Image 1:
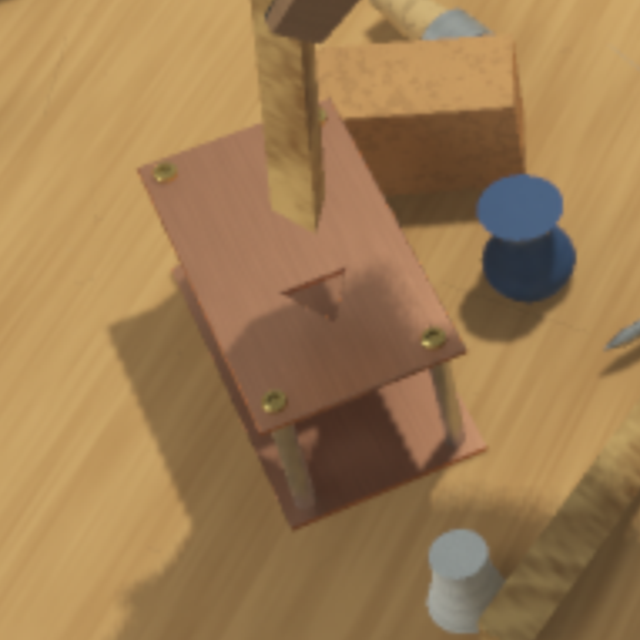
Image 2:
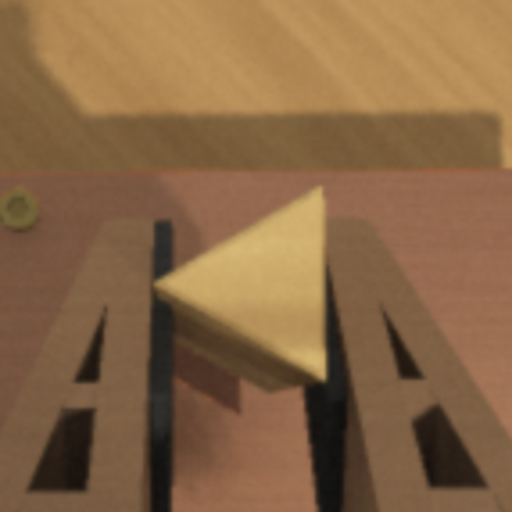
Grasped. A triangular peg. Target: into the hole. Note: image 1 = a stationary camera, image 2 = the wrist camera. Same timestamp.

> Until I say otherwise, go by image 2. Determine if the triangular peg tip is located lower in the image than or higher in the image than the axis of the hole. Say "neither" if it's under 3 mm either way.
neither
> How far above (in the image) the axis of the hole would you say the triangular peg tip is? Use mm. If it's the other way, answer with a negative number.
-1.8
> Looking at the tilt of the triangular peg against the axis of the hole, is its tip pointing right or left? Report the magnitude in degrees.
0°
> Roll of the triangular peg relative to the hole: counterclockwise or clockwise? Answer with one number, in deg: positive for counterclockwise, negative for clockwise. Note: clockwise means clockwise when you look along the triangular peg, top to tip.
0
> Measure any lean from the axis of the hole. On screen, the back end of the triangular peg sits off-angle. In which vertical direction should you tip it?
Up
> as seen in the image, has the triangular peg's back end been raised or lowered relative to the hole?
it's been lowered.
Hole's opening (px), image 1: (320, 293)
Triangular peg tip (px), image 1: (304, 213)
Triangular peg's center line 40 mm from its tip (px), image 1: (293, 79)
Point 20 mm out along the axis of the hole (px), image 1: (304, 236)
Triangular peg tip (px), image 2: (236, 340)
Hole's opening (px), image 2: (204, 355)
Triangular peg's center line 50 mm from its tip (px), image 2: (249, 316)
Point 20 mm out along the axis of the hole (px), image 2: (205, 329)
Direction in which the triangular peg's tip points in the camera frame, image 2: [0.00, 0.06, 1.00]
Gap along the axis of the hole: 22.9 mm
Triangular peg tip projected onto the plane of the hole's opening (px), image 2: (231, 369)
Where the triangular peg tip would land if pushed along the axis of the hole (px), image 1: (322, 279)
